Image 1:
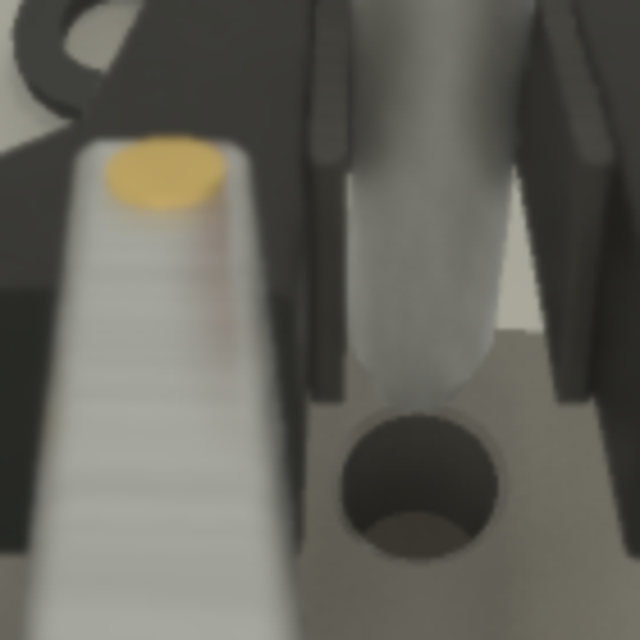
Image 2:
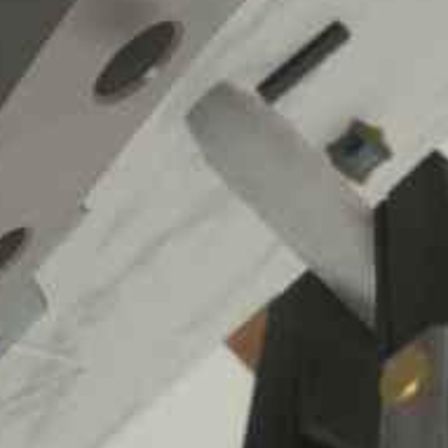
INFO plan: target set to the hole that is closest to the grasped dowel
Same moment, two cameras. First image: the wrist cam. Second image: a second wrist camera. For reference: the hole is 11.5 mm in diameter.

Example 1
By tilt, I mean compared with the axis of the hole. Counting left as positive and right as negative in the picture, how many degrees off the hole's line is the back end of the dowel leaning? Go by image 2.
-2°

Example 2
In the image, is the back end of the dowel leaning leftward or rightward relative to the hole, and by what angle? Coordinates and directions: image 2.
Rightward, 2°

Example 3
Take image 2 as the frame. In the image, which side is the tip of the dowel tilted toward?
Left

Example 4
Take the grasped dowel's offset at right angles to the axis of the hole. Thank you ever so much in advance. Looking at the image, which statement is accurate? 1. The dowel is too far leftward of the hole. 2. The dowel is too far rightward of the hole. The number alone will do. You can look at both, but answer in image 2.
2

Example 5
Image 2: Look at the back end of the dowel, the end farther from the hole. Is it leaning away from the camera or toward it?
Away

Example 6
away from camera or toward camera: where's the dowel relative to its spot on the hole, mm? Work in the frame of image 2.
away from camera, 4.6 mm

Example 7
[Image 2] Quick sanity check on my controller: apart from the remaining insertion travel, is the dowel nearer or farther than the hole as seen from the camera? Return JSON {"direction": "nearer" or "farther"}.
{"direction": "farther"}

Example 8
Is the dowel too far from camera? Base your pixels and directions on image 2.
Yes
